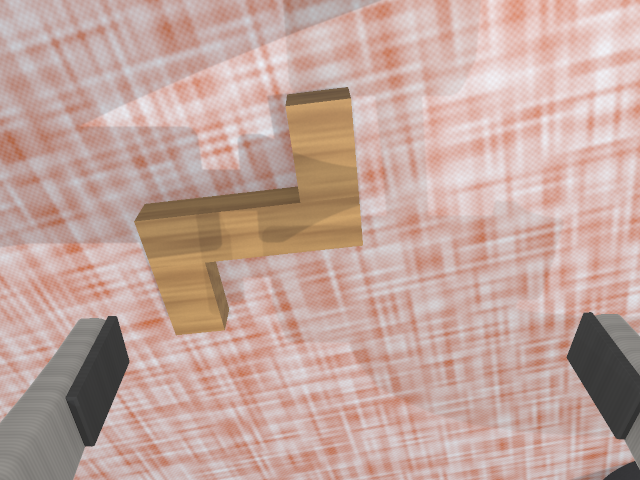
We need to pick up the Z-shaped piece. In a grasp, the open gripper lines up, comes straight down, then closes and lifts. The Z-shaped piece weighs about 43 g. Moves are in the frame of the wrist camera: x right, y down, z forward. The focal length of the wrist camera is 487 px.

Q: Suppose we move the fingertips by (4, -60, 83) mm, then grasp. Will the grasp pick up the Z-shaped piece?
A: Yes.
